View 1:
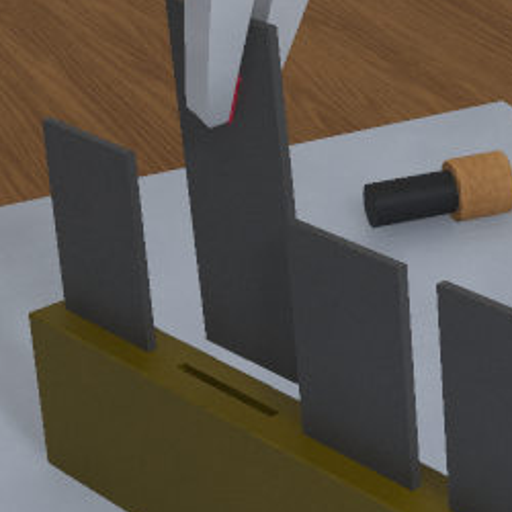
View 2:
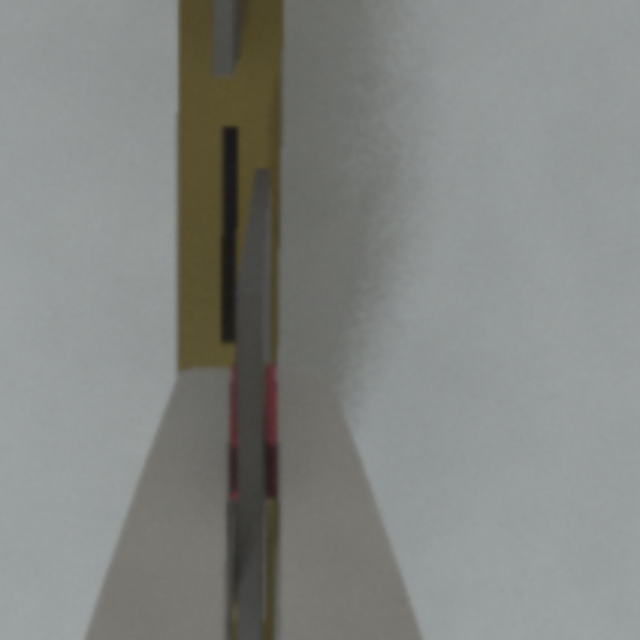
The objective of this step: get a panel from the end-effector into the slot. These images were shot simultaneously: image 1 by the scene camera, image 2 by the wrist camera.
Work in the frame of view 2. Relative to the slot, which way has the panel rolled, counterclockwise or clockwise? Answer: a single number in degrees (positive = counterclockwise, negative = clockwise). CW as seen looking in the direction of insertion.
1
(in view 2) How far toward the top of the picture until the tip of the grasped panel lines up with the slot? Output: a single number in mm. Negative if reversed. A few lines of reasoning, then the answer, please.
Tip at (263, 279), slot at (229, 236)
Gap along the axis ≈ 7.6 mm
Pushed straight in, it lands at (262, 270)
Its miss has a component of 33.5 px toward the bottom of the picture
Scale that way ≈ 5.23 px/mm
Offset = 33.5 / 5.23 = 6.4 mm
Final answer: 6.4
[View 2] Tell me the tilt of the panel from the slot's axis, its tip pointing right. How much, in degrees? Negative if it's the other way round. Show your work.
Tip at (263, 279)
50 mm back along its center line: (257, 360)
If it were straight, that would be at (265, 360)
The difference has a component of 8.0 px left
At about 7.12 px/mm, that's 8.0 / 7.12 = 1.1 mm
Its back end leans asin(1.1 / 50) = 1° that way, so its tip points right
Final answer: 1
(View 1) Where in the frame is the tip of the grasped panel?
(258, 362)
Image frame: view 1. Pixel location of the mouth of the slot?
(226, 389)
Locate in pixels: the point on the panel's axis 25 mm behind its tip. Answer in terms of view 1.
(248, 273)
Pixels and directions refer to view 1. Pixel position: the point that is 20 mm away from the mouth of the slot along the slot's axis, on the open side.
(219, 318)
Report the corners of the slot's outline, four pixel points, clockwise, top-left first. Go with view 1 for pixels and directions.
(175, 366), (184, 362), (280, 412), (270, 417)
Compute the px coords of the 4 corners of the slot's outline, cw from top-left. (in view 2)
(221, 126), (238, 126), (236, 344), (220, 343)
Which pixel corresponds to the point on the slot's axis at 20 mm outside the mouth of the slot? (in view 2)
(227, 259)
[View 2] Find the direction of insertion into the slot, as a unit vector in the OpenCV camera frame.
[0.00, -0.16, 0.99]
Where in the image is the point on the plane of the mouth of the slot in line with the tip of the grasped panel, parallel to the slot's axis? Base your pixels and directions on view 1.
(260, 388)
